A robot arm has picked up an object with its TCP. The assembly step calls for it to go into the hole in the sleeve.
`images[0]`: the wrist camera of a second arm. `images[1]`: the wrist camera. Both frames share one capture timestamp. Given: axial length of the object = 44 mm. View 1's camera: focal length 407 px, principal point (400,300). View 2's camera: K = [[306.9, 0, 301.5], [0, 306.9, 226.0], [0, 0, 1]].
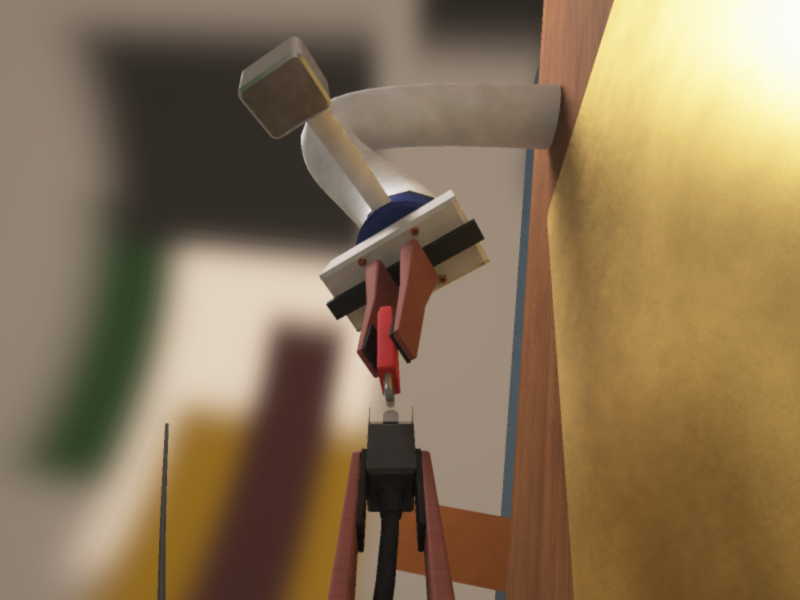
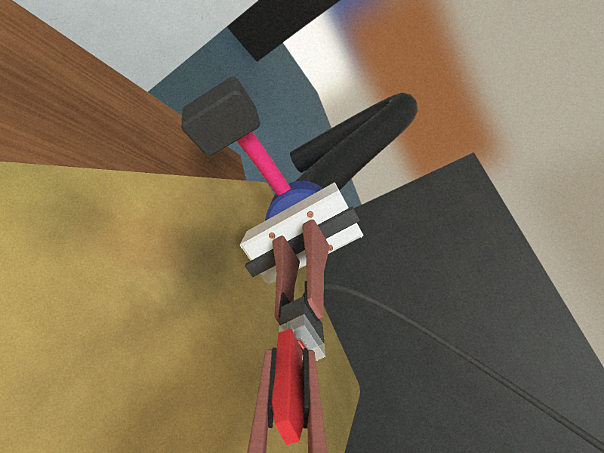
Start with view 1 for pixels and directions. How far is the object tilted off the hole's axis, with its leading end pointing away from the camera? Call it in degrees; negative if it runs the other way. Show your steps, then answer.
Leading end at (389,398)
30 mm back along its center line: (387,337)
If it were straight, that would be at (389,337)
The difference has a component of 0.5 px further from the camera
At about 2.21 px/mm, that's 0.5 / 2.21 = 0.2 mm
Its back end leans asin(0.2 / 30) = 0° that way
=> 0
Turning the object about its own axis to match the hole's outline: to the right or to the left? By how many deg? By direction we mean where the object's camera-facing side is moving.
9° right
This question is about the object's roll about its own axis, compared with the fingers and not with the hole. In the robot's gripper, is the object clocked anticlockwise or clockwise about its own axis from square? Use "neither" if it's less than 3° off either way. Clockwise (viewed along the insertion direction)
anticlockwise
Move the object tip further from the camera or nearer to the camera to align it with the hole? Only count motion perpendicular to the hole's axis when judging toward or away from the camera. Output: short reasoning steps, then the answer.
View 1: leading end at (389,398), hole at (390,421)
View 2: leading end at (290,330), hole at (301,347)
Let g be the gap along the axis, d the offset away from view 1's camera, and s the offset to the right in view 1
s ≈ -0.4 mm
In view 1 it looks 6.8 mm out along the axis: 0.75 g - 0.66 d = 6.8
In view 2 it looks -6.7 mm out along the axis: 0.65 g + 0.66 d + 0.38 s = -6.7
Solving: g = 0.2 mm, d = -10.1 mm
=> further
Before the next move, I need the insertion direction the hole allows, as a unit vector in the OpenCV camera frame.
[0.02, 0.53, -0.85]
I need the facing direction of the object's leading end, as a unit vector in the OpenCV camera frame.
[0.04, 0.52, -0.85]
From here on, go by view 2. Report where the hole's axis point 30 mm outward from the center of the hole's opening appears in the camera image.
(301,410)
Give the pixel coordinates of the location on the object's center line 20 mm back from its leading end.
(289,366)
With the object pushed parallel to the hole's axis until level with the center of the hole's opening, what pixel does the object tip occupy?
(290,329)
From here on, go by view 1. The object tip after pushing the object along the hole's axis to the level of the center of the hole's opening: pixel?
(389,398)
